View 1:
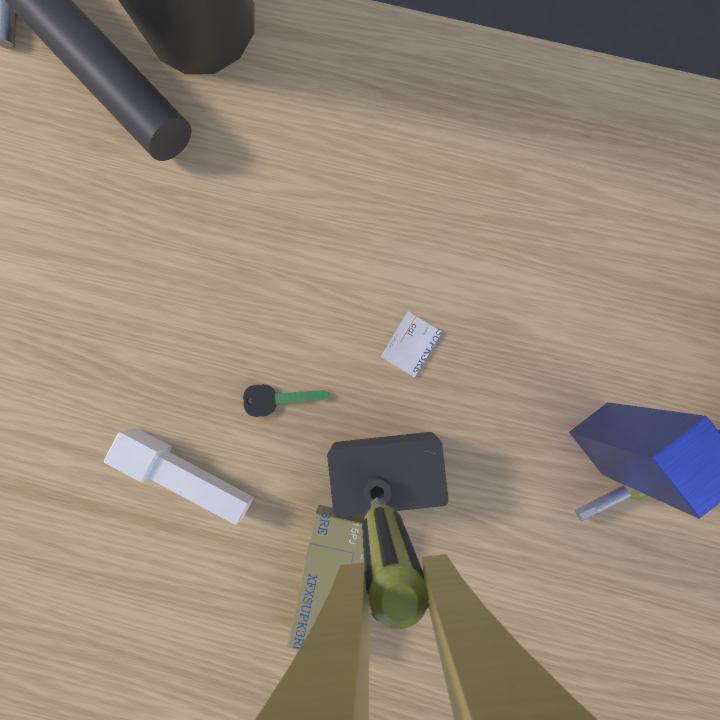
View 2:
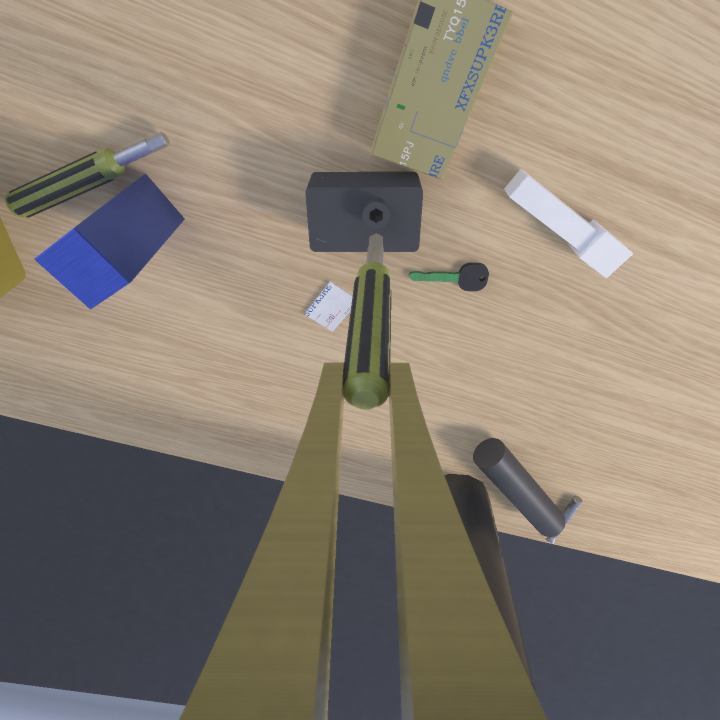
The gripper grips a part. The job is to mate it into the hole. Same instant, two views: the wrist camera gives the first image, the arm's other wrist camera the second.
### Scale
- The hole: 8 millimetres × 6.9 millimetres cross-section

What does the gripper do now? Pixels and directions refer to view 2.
Tilt the part's back end 3° right and 4° closer to the camera, pivoting on its tip. Shift the part 1.8 mm closer to the camera. Then slide it straight in.
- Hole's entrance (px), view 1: (377, 493)
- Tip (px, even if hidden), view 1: (377, 505)
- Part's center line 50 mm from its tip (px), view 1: (384, 535)
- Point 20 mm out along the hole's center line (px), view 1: (377, 504)
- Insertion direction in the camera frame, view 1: [0.02, 0.02, 1.00]
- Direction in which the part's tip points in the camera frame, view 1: [-0.01, 0.09, 1.00]
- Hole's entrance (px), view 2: (376, 215)
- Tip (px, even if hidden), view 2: (376, 239)
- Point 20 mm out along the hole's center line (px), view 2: (376, 230)
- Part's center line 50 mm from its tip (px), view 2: (372, 297)
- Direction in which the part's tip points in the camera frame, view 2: [0.06, -0.66, 0.75]
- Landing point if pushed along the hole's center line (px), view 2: (375, 219)
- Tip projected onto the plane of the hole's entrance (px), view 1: (377, 489)

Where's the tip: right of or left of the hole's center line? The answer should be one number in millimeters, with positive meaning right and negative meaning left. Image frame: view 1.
0.0

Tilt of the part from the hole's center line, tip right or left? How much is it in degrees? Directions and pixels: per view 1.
Left, 2°

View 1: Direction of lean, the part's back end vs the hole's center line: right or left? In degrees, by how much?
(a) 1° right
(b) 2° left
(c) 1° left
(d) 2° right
d
